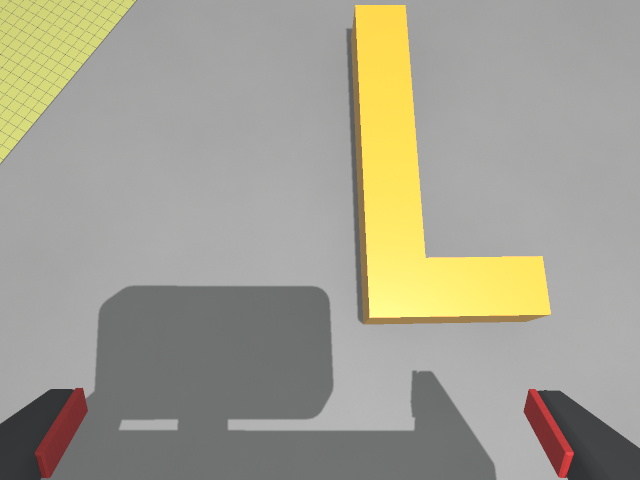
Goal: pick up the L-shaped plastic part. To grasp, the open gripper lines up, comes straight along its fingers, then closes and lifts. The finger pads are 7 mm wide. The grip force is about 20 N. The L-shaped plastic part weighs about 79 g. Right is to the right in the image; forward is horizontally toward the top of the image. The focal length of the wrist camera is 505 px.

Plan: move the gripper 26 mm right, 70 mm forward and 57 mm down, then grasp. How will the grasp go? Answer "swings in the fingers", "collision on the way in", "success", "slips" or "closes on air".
closes on air

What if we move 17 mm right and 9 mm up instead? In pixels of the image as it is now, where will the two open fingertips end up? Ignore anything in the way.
[152, 399] and [624, 400]

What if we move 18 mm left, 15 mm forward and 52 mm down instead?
[102, 347] and [400, 348]
